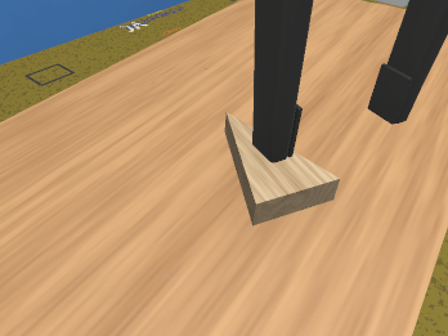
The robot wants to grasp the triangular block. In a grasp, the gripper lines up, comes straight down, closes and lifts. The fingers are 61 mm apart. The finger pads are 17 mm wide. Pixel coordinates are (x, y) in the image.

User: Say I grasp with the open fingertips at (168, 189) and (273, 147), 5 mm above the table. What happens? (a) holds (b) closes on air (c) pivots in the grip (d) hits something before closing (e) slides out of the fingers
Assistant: a
